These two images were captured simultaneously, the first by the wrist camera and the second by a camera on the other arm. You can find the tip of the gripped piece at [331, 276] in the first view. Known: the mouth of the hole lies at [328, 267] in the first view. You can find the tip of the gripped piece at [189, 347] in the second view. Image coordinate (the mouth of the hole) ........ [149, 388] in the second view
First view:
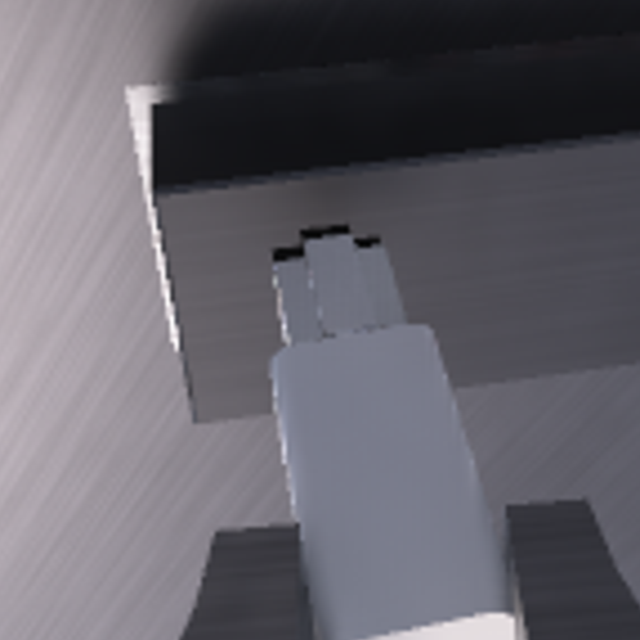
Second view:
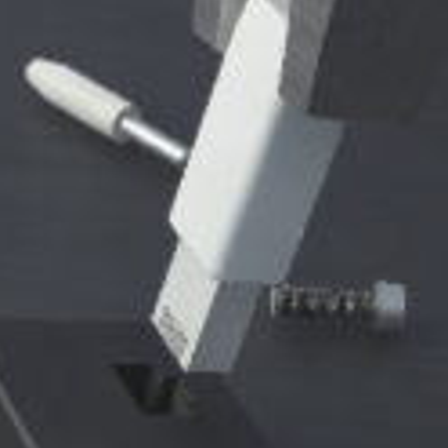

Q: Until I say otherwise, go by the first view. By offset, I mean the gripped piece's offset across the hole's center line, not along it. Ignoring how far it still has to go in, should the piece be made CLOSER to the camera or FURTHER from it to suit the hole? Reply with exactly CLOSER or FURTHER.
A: FURTHER
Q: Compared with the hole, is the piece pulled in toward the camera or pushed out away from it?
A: Pulled in
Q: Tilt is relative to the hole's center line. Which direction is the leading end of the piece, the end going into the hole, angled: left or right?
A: left
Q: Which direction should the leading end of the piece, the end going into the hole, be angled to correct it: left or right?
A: right
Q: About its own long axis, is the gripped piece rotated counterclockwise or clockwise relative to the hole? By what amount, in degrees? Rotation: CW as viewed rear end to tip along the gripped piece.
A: 0°
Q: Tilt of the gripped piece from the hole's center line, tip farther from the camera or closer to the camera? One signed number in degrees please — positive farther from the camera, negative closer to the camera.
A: 1
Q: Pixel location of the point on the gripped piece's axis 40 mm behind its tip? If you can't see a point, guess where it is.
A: [404, 578]
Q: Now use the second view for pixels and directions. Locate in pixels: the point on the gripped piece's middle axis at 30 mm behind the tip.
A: [262, 150]
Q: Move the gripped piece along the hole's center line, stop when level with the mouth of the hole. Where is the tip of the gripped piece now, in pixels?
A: [176, 388]
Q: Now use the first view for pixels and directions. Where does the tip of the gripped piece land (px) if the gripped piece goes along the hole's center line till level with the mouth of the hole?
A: [325, 237]
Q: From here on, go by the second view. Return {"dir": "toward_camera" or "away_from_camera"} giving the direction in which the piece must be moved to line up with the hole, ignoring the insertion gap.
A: {"dir": "toward_camera"}
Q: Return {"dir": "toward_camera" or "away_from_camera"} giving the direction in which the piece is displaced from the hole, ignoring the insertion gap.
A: {"dir": "away_from_camera"}
